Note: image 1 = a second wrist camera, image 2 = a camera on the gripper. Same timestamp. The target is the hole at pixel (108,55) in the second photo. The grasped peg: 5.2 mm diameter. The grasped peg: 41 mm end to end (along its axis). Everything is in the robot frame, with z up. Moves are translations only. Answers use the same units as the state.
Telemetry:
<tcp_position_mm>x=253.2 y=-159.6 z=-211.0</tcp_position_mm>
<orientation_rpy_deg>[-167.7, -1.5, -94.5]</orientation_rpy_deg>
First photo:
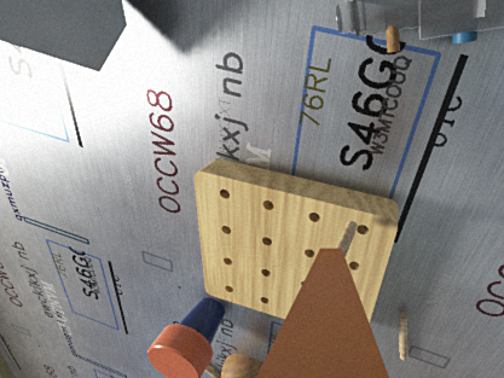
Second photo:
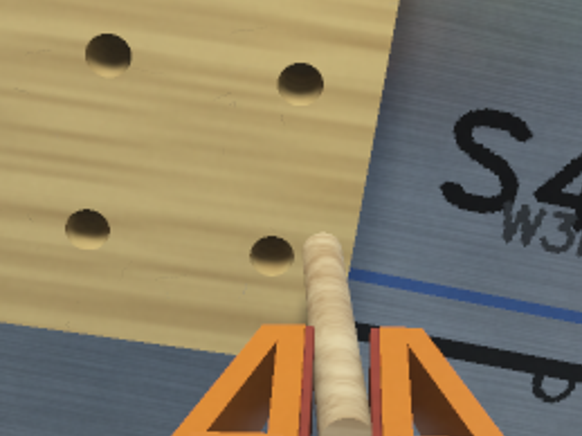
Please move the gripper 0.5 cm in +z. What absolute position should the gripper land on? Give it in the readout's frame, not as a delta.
x=253.2 y=-159.6 z=-206.0
